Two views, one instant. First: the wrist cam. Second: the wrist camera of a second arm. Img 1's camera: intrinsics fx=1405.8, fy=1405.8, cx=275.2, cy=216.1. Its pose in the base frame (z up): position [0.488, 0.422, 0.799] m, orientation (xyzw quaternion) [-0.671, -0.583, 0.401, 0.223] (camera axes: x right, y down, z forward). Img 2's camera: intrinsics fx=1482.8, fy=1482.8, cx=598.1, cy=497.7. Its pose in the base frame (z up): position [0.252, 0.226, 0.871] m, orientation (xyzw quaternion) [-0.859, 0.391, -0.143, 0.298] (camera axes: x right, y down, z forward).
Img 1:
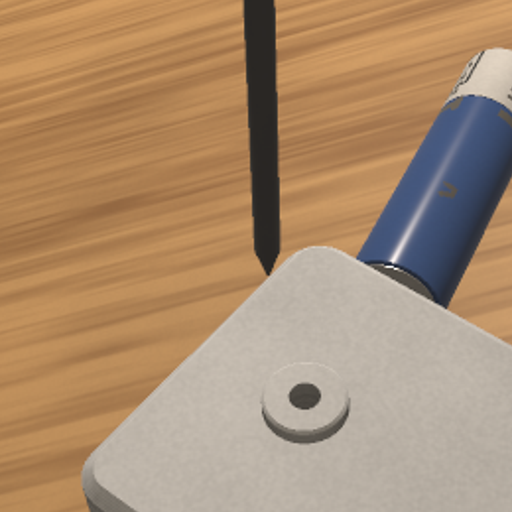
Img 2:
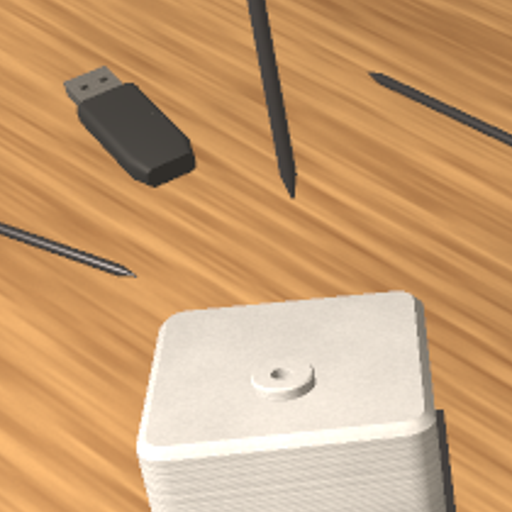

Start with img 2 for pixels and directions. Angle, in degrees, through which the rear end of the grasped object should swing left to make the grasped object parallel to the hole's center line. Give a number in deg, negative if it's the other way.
-1

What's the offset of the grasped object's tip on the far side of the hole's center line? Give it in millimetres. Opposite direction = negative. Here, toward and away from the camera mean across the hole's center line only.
1

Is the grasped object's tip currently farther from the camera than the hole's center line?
yes
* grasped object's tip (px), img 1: (268, 274)
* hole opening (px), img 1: (304, 396)
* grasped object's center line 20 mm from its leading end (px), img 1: (263, 145)
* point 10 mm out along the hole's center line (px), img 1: (301, 349)
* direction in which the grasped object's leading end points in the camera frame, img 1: [0.02, 0.67, 0.74]
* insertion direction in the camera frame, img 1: [0.06, 0.67, 0.74]
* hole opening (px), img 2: (282, 373)
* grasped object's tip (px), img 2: (292, 199)
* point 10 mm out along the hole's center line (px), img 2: (273, 324)
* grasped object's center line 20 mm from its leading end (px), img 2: (271, 83)
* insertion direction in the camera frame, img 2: [0.03, 0.82, 0.57]
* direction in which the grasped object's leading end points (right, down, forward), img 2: [0.06, 0.83, 0.55]
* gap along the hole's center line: 33 mm
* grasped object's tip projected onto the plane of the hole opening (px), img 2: (319, 364)
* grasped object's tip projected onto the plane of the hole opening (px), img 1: (284, 438)
